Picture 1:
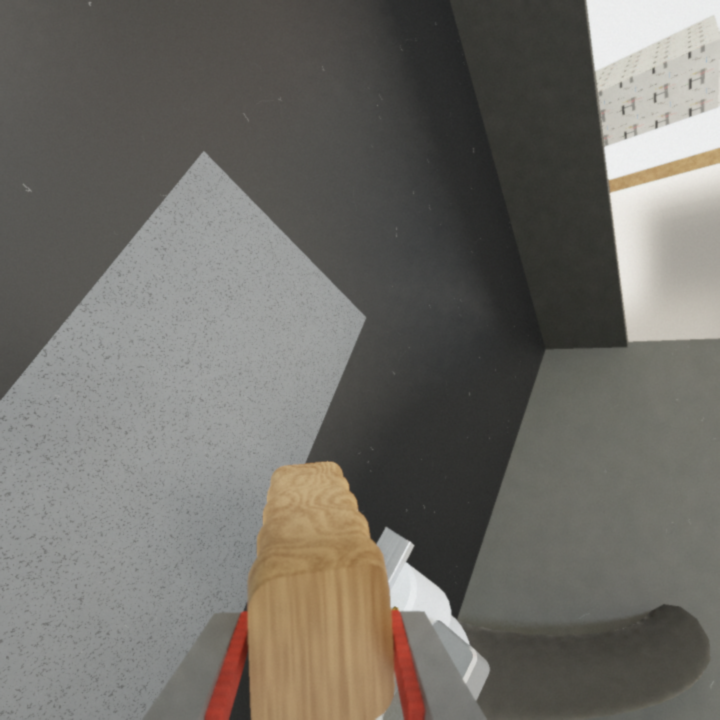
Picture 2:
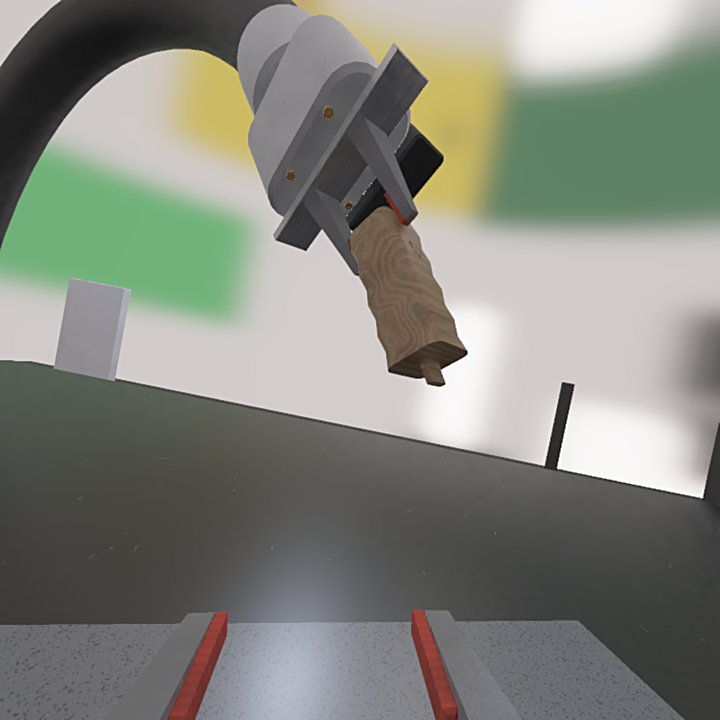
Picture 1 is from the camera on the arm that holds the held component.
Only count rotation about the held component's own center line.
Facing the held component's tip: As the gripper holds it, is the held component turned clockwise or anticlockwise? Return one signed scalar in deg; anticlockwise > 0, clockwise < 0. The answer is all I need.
-5

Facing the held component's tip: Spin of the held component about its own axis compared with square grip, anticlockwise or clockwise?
Clockwise
